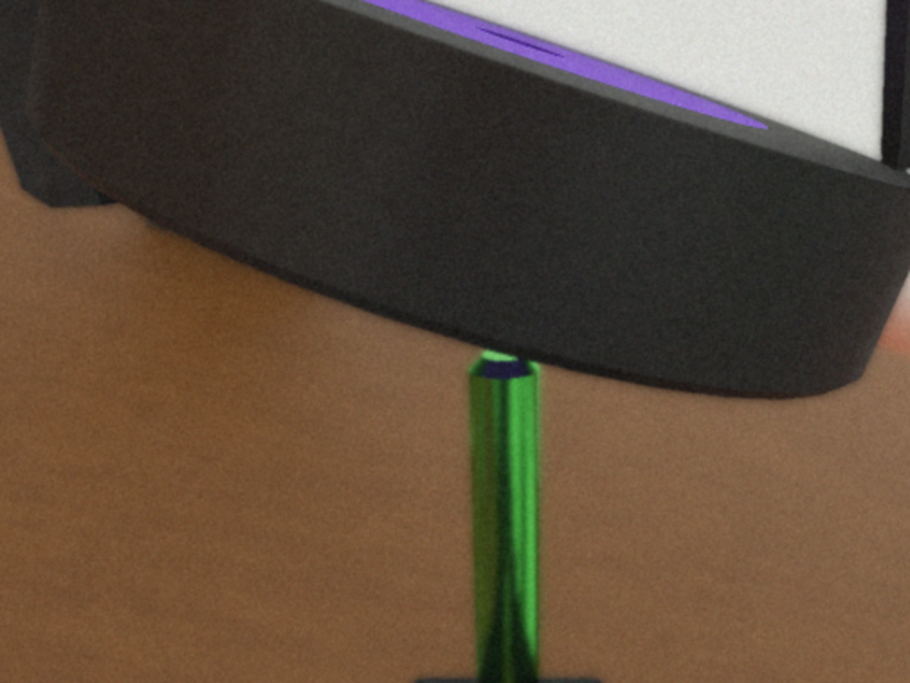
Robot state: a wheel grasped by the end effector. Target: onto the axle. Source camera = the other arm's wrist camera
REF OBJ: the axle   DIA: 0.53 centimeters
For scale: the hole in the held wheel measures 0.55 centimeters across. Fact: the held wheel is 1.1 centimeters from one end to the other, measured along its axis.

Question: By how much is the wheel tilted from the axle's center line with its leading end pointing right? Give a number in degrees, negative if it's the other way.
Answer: -18
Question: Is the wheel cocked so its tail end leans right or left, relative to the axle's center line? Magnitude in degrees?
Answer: 18° right
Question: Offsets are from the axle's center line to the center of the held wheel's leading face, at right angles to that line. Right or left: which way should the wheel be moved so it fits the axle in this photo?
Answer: right
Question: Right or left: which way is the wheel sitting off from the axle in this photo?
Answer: left
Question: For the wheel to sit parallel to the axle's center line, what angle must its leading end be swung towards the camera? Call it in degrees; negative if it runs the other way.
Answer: 1
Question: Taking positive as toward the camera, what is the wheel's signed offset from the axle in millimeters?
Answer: +8.2 mm
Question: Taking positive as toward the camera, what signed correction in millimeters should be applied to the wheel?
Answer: -8.2 mm
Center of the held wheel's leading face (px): x=466, y=229
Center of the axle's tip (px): x=503, y=354
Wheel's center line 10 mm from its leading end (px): x=514, y=63
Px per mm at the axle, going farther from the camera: 3.8
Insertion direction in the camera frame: [0.01, 0.92, 0.40]
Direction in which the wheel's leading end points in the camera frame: [-0.30, 0.87, 0.39]
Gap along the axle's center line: 10.2 mm
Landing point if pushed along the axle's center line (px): x=470, y=389
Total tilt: 18°
